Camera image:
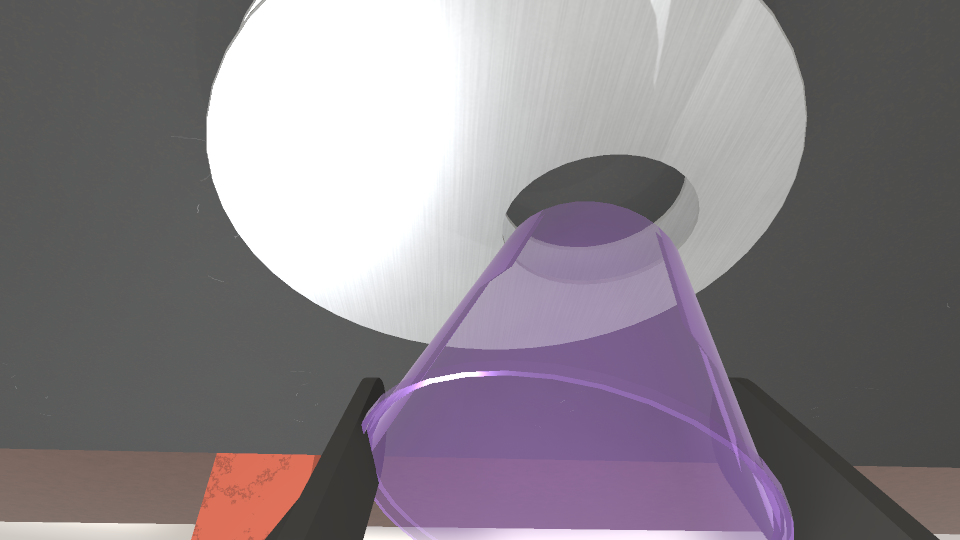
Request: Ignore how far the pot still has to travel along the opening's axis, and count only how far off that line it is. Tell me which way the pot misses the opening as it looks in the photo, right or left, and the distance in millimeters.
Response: Left, 5.2 millimeters
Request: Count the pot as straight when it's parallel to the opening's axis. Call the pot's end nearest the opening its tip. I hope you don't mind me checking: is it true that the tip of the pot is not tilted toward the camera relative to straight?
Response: Yes
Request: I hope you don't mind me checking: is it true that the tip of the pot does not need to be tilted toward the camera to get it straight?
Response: No
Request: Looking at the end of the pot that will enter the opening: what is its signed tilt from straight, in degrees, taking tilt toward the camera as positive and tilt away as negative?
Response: -18°
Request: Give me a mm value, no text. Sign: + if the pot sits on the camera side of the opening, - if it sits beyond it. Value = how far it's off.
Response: 2.8
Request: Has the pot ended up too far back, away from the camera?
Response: No
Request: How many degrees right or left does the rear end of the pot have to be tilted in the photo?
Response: 10° right.
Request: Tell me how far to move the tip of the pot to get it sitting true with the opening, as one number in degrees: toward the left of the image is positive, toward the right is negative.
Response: 10°
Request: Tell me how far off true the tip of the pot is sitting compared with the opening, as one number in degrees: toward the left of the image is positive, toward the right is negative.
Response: -10°
